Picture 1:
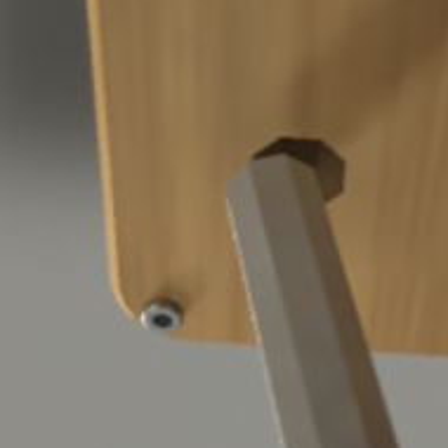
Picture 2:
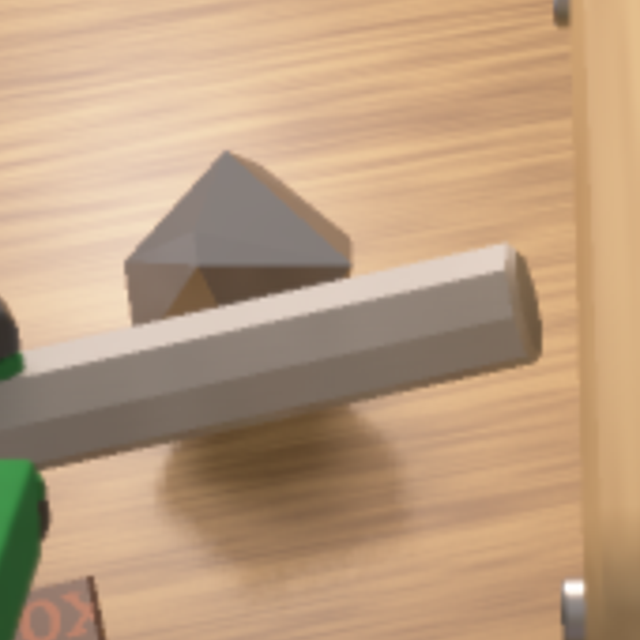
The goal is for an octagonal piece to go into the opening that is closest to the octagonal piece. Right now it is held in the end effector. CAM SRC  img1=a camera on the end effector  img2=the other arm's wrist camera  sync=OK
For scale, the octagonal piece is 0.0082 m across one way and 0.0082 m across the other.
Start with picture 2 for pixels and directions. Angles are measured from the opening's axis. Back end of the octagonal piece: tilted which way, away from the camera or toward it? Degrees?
Away from the camera, 8.4°

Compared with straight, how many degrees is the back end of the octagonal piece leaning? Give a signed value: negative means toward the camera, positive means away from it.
+8.4°

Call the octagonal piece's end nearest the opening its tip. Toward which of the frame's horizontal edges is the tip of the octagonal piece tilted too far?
Toward the top edge

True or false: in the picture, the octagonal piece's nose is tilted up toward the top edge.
True

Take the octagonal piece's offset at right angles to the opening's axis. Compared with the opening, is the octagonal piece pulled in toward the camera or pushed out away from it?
Pulled in

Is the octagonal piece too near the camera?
Yes
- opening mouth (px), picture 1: (298, 174)
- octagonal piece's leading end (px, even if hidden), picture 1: (270, 187)
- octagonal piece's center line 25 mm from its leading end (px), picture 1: (326, 398)
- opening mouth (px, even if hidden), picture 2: (580, 313)
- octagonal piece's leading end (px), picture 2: (529, 301)
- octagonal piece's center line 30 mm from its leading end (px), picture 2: (129, 389)
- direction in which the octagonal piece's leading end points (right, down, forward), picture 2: [0.96, -0.23, -0.14]
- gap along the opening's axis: 0.35 cm
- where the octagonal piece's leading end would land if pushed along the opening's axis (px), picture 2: (579, 299)
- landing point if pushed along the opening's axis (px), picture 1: (272, 161)

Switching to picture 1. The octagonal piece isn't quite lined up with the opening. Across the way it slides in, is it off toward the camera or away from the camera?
toward

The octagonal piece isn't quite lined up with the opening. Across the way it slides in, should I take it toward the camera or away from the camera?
away

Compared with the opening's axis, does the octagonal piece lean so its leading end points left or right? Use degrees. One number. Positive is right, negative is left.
-13.3

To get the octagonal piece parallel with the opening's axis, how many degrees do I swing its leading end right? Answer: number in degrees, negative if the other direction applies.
13.3
